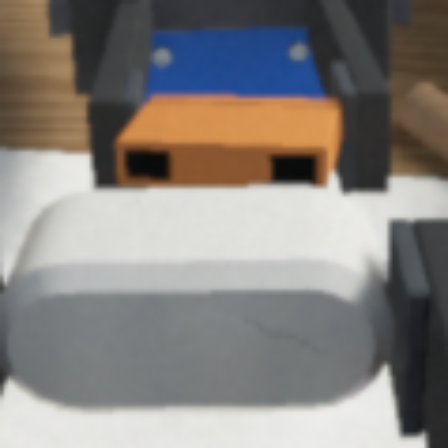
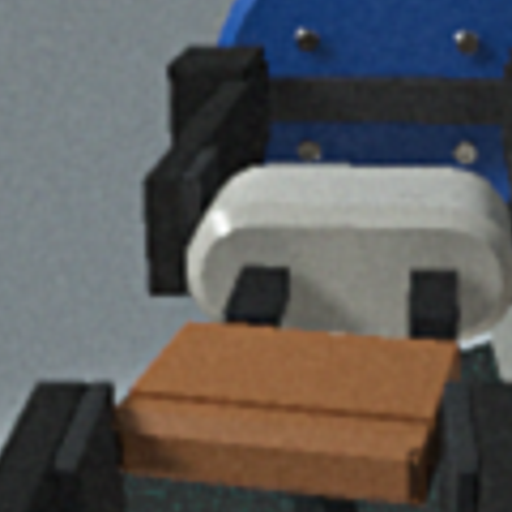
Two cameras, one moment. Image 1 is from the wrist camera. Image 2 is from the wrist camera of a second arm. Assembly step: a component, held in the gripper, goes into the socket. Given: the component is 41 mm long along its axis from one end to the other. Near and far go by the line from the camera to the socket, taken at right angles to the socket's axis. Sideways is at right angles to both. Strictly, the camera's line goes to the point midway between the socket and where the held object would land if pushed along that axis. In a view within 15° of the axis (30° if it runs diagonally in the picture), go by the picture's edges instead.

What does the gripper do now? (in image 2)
Tilt the component's tail end 7° right and 5° towards the camera, pivoting on its leading end. Then push it straight in.
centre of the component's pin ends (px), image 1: [206, 196]
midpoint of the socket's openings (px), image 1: [220, 167]
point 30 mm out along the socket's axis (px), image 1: [175, 255]
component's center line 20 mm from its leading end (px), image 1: [199, 262]
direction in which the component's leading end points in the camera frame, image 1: [-0.03, -0.40, 0.92]
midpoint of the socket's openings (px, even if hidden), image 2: [319, 362]
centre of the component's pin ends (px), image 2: [340, 329]
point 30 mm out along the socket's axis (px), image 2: [373, 269]
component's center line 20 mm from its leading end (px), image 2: [351, 273]
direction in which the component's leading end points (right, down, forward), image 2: [-0.05, 0.38, -0.92]
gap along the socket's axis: 10.3 mm
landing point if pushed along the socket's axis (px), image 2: [320, 364]
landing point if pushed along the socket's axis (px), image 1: [220, 169]
